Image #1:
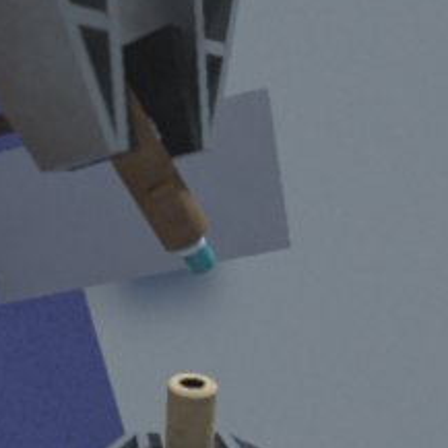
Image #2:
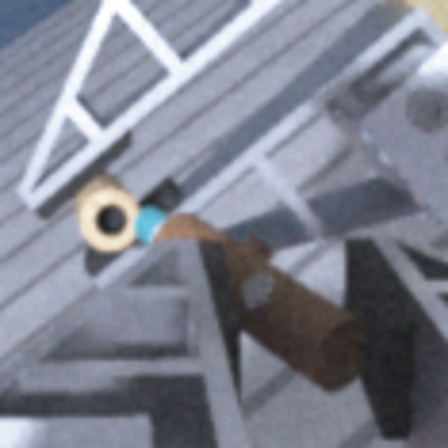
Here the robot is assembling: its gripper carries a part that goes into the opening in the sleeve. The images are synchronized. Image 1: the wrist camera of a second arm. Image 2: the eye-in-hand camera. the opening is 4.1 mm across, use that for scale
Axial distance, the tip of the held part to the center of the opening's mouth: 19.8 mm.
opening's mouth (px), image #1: (192, 383)
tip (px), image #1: (203, 266)
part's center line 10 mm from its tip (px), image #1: (170, 210)
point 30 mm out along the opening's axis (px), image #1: (202, 190)
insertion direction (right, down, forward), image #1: [0.00, 0.96, 0.28]
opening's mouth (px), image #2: (111, 220)
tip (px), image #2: (146, 222)
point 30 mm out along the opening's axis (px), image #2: (131, 262)
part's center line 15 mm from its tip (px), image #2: (234, 282)
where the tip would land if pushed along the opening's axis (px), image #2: (131, 200)
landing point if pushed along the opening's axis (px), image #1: (197, 393)

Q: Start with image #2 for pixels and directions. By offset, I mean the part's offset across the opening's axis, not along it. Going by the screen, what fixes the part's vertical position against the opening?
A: Bring it lower

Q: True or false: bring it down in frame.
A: True

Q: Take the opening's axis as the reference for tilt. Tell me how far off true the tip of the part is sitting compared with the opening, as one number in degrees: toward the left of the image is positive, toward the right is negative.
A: 29°

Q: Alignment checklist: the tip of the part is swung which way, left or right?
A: left

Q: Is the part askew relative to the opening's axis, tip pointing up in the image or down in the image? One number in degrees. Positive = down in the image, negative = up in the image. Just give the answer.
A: -16

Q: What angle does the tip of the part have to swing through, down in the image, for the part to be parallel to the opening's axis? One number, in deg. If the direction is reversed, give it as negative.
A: 16
